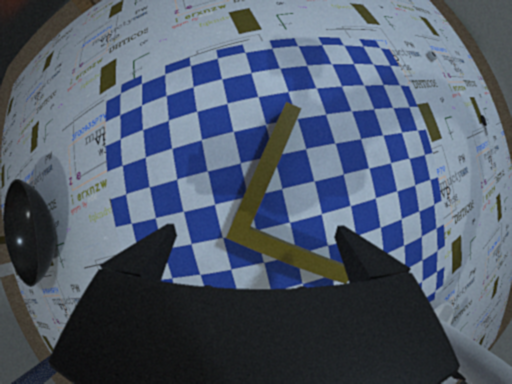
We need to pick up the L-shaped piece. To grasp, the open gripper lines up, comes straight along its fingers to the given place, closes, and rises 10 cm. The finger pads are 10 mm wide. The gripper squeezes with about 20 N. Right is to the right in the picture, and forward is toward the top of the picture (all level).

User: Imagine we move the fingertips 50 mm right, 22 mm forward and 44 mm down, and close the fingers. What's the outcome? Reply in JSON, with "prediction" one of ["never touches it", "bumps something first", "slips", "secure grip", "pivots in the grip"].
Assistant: {"prediction": "bumps something first"}
